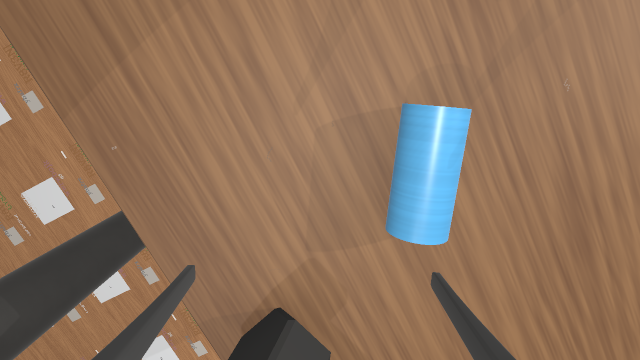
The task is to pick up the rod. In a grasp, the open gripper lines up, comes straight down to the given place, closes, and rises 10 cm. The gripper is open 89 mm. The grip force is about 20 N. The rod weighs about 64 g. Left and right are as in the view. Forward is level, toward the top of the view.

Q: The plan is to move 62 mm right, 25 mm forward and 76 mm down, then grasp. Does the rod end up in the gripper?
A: Yes

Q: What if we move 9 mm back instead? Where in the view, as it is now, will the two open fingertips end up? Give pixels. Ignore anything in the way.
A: [197, 292] and [429, 299]

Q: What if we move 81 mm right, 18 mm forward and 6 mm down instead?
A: [409, 220] and [639, 227]
